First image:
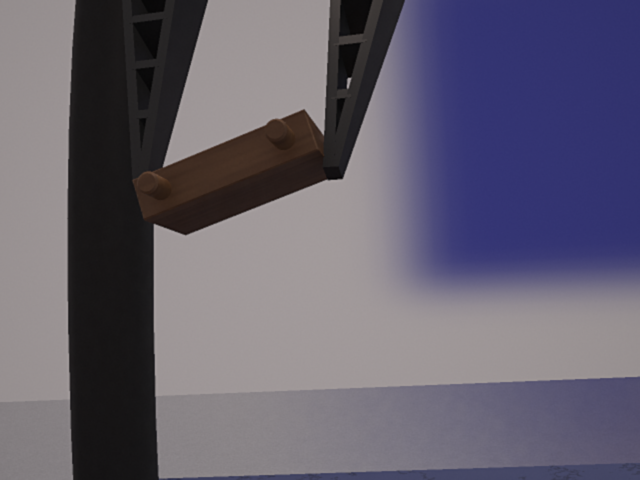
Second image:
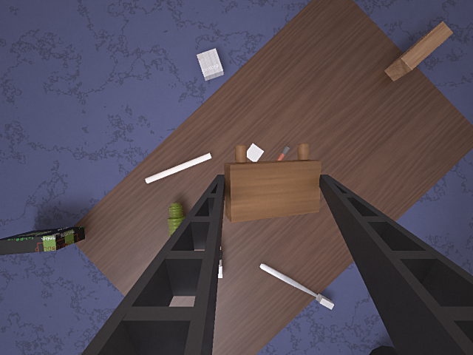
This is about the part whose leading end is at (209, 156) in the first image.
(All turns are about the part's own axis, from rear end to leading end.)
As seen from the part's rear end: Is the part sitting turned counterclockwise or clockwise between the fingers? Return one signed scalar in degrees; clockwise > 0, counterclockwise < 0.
18
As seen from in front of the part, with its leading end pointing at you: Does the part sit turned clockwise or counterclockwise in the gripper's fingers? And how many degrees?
18° counterclockwise
